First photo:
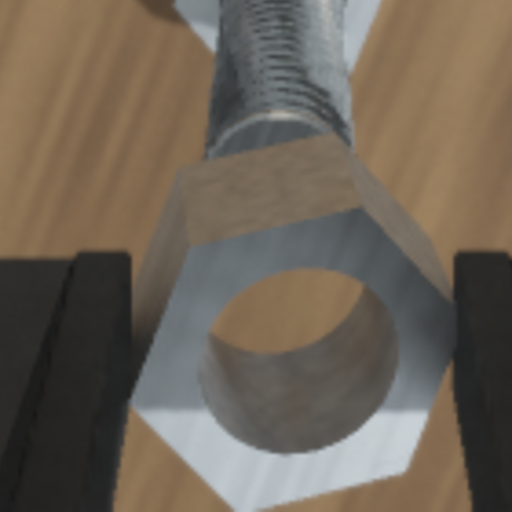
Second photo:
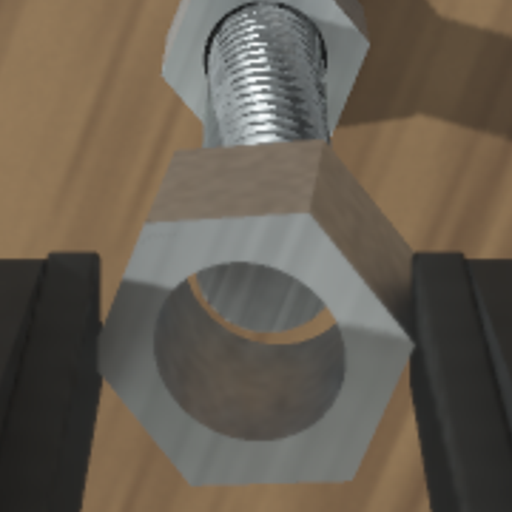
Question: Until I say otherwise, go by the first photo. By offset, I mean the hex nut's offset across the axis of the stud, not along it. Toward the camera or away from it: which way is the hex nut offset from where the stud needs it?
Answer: Away
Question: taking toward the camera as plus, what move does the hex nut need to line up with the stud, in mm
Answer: +2 mm
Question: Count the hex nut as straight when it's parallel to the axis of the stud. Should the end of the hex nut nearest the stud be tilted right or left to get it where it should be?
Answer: right
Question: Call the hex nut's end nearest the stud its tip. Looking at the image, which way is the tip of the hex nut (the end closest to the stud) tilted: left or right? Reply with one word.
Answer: left
